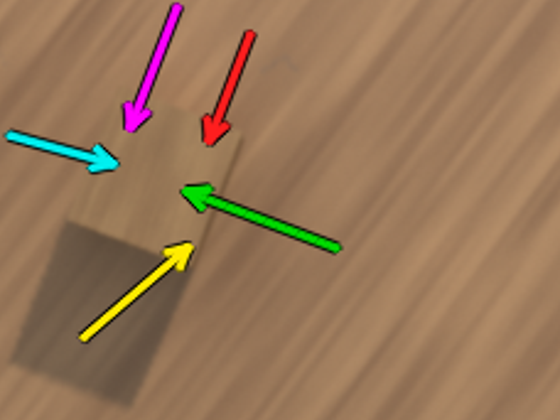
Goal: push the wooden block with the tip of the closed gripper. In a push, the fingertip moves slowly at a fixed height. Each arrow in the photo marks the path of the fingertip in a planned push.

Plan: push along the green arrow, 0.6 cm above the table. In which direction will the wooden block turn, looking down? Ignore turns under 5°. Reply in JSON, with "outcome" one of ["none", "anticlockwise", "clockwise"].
{"outcome": "none"}
